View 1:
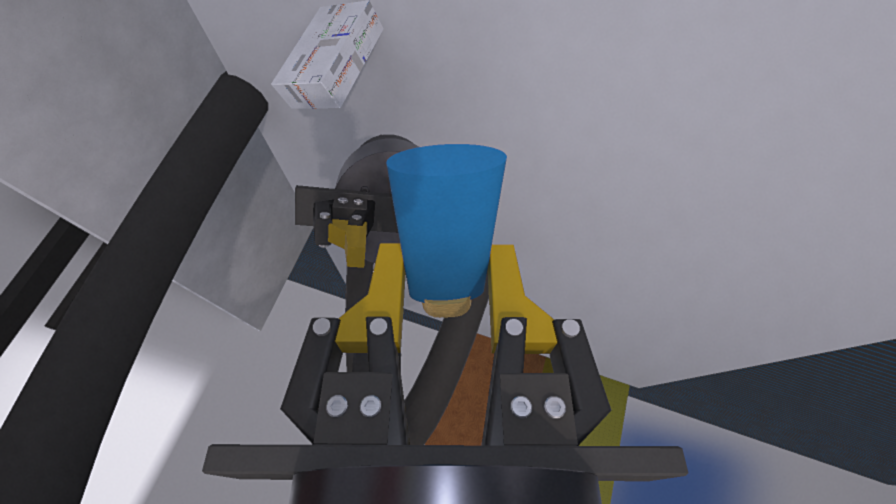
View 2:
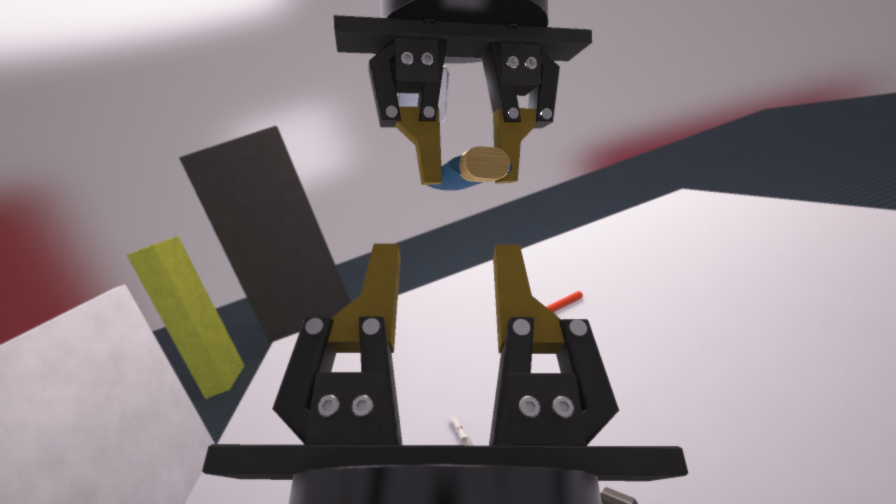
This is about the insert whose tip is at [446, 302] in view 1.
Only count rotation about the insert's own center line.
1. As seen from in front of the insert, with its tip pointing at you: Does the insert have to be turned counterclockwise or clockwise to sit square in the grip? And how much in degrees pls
5 degrees counterclockwise
